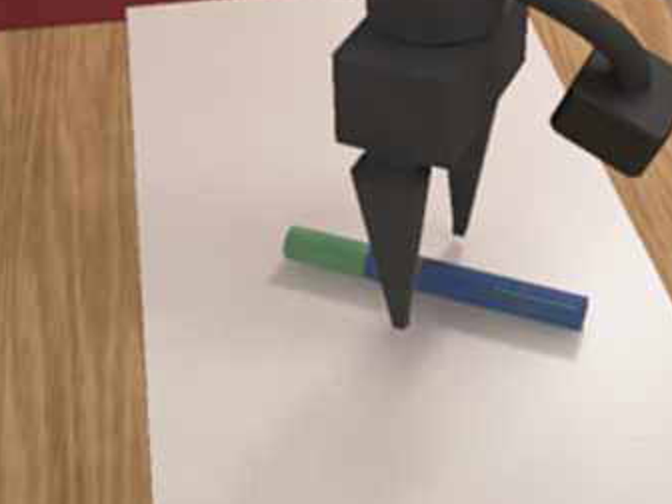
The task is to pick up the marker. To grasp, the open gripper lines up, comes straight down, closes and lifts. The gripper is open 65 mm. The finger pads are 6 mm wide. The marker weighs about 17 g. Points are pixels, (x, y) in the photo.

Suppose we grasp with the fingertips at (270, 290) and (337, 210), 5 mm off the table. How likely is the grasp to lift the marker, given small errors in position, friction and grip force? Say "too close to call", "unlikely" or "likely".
likely
